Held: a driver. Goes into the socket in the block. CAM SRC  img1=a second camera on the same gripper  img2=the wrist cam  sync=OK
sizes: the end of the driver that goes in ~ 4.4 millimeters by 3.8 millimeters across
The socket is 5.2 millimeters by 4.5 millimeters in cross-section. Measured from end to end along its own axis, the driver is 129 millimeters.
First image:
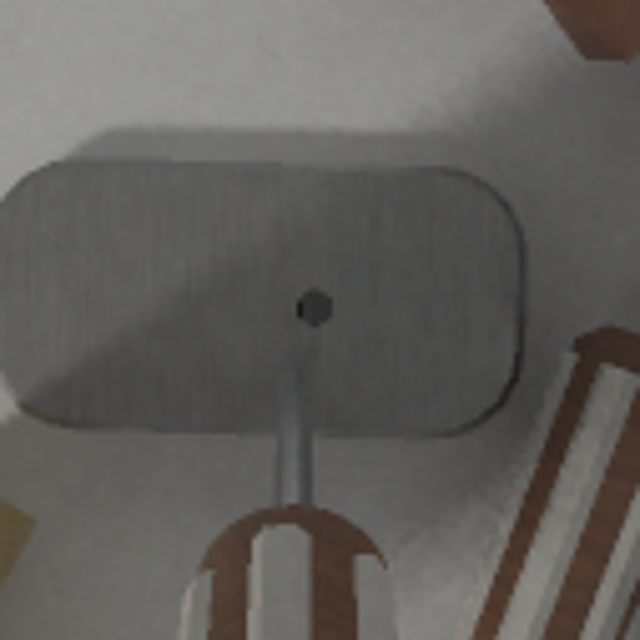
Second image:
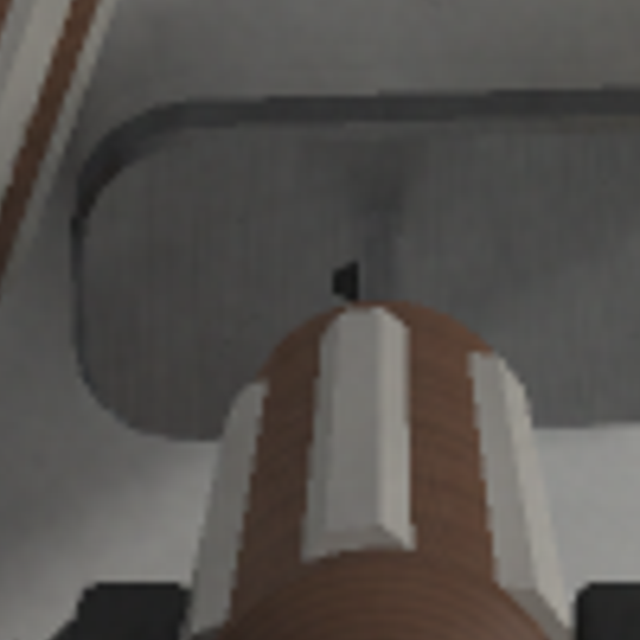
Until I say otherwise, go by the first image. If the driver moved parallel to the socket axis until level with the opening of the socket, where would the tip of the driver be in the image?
(295, 356)
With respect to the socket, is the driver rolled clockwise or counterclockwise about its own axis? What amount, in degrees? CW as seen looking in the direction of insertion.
Can't tell exactly from this view: probably between 9 deg clockwise and 27 deg counterclockwise. A closer look or another angle would help.
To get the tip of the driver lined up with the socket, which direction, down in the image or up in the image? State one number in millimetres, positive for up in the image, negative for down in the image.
6.5
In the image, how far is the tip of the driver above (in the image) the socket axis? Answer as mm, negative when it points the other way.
-6.5
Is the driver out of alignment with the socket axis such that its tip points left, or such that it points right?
Left
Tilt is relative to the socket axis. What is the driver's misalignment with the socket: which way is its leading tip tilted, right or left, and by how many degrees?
Left, 4 degrees
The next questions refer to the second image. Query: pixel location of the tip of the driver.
(382, 228)
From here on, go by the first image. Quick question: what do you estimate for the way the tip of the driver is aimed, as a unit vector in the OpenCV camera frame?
[-0.02, -0.43, 0.90]
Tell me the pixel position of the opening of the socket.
(315, 308)
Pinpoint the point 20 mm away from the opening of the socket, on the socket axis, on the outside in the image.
(303, 303)
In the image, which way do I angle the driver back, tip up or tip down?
Tip down
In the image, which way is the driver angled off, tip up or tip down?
Tip up
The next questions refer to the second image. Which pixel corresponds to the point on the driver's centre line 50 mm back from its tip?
(382, 362)
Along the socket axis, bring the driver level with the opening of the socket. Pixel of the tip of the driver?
(382, 224)
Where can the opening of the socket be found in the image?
(356, 281)
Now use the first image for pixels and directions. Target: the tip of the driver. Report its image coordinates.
(295, 356)
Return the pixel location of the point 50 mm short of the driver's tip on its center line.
(294, 509)
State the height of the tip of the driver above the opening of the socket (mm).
0.8 mm
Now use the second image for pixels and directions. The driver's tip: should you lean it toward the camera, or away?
toward
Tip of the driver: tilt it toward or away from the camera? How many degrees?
Toward, 21°
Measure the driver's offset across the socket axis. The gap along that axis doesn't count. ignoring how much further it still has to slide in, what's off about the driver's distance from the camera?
it's too close
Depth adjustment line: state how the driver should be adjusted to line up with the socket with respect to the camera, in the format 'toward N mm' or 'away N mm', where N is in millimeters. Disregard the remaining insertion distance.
away 6.1 mm
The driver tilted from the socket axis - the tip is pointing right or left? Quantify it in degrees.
Right, 2 deg
